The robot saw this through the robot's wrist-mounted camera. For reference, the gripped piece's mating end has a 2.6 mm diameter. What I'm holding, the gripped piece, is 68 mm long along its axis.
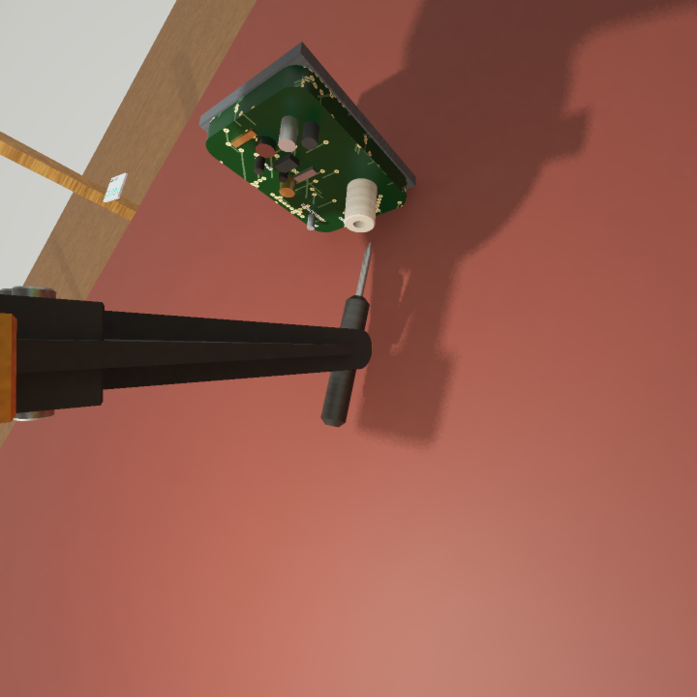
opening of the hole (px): [359, 224]
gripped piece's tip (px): [370, 242]
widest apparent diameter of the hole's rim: 13 px
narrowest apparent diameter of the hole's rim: 7 px
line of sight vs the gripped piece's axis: 66°
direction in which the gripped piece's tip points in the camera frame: [0.20, -0.96, 0.18]
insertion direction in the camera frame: [0.07, -0.96, 0.29]
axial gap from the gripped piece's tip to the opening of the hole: 7.9 mm
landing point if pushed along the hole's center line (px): [371, 224]
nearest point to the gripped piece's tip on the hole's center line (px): [358, 243]
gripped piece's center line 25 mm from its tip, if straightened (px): [366, 305]

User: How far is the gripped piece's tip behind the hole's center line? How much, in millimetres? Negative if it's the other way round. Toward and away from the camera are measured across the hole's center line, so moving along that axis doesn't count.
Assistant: -0.8

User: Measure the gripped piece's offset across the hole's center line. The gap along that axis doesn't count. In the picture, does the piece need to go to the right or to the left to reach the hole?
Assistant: It needs to go to the left.

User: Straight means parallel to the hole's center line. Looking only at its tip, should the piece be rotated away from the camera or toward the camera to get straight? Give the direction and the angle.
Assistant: Away from the camera, 6°

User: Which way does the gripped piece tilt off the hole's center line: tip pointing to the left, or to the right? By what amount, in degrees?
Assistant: 7° right
